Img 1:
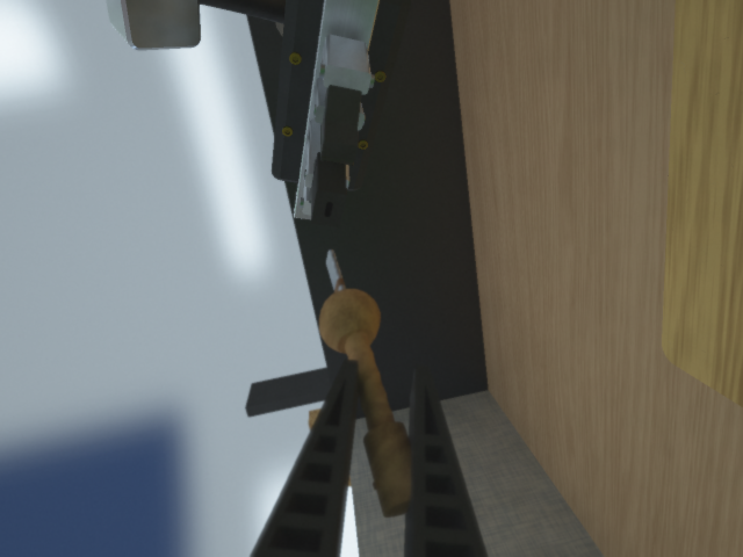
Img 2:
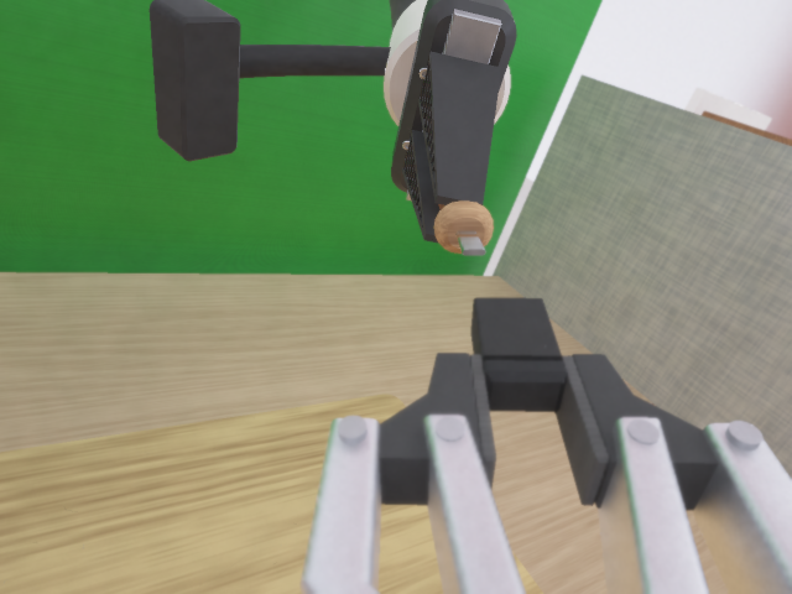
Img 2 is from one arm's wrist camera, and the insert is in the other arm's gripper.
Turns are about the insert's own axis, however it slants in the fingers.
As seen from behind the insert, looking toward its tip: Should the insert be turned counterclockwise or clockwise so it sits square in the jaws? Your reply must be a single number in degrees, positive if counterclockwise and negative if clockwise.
13

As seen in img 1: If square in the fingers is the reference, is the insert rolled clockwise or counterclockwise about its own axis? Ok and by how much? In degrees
13 degrees clockwise

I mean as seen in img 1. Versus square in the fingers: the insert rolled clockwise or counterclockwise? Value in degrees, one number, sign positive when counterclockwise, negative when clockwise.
-13

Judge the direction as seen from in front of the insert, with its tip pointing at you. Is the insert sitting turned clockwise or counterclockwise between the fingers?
Counterclockwise

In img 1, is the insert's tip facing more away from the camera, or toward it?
Away
